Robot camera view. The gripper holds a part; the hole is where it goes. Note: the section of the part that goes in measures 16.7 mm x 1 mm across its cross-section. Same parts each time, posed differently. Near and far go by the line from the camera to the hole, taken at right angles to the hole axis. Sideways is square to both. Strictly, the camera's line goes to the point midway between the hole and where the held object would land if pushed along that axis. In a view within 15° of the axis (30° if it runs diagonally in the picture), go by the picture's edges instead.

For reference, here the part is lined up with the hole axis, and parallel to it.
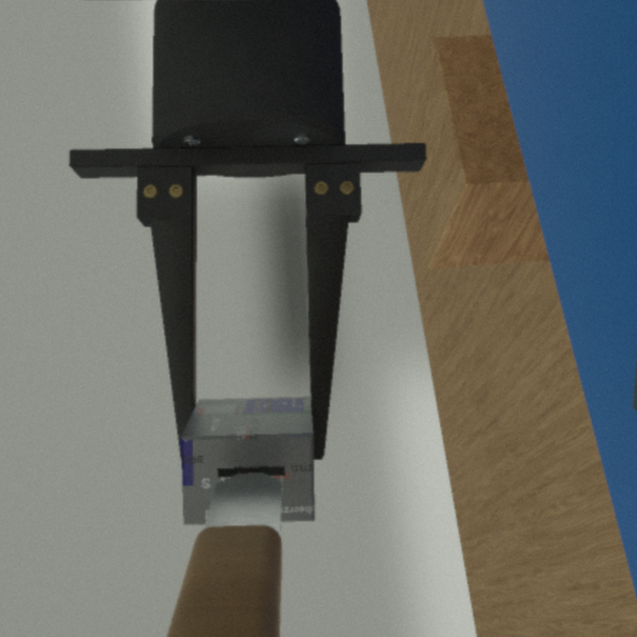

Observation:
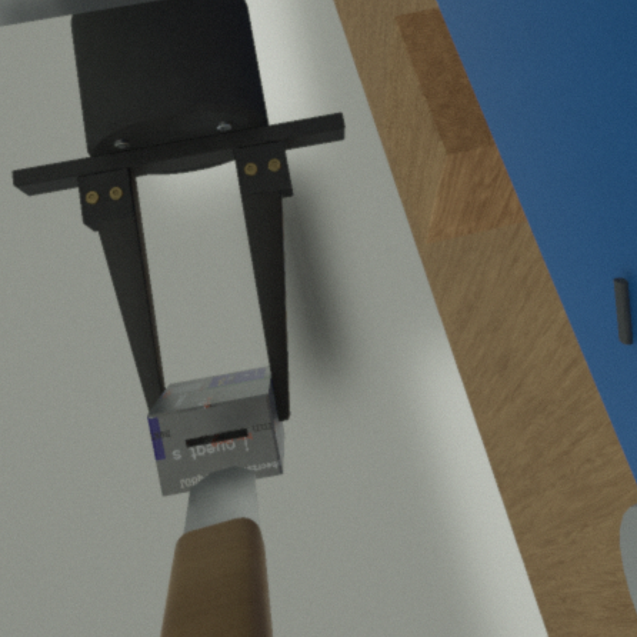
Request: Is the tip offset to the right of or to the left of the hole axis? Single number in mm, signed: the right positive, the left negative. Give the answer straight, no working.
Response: +4.2
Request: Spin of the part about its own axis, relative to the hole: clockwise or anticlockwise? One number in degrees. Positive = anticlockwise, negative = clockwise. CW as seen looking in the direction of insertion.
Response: +4
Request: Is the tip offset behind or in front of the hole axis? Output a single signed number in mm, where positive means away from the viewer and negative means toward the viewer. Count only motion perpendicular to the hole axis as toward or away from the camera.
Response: +2.2
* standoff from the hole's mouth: 17.8 mm

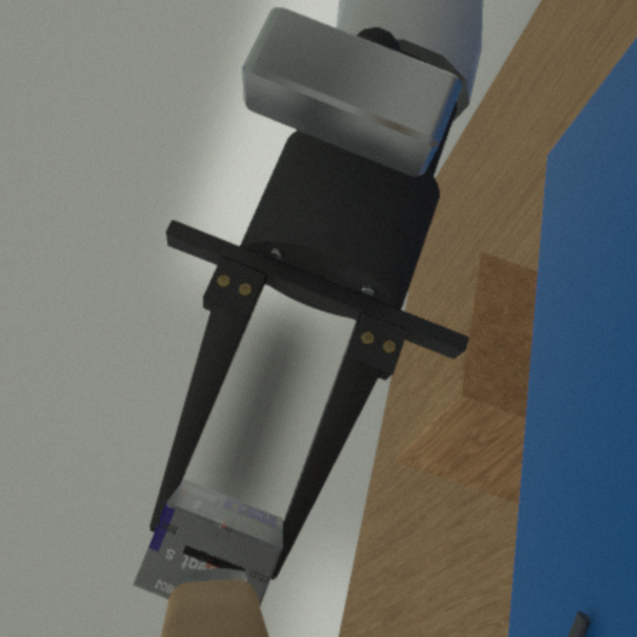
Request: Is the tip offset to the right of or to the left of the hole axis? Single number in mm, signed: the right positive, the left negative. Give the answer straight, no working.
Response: +0.6
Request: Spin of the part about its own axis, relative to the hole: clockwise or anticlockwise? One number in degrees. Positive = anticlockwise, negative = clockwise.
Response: +23
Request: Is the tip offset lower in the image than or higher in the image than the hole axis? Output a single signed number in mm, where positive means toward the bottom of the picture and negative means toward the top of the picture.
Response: -1.6
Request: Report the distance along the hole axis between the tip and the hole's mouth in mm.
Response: Unclear when looking along the axis: about 0 to 19 mm. A side view would help.

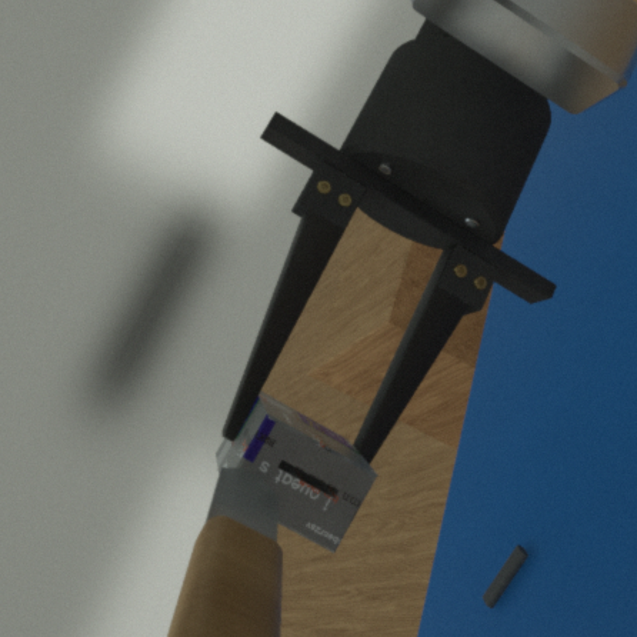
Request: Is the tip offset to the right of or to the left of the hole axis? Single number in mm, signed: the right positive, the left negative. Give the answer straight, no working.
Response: -13.4
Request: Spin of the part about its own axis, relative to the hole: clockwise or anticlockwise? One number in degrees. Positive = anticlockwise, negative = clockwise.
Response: +3
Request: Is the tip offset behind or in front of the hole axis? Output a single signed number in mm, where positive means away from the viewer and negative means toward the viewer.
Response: -7.9
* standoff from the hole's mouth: 0.5 mm
